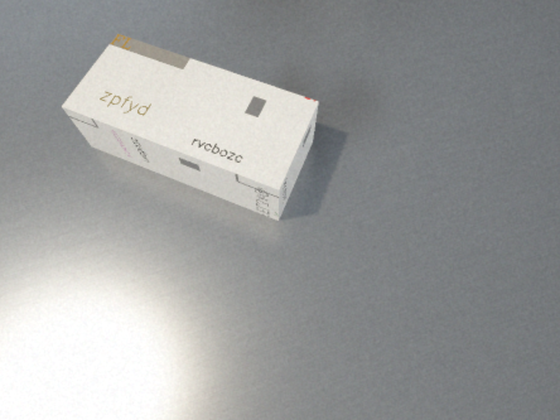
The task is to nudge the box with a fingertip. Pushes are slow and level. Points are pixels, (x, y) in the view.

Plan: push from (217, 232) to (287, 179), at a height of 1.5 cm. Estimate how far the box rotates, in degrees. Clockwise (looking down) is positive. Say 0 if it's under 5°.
-21
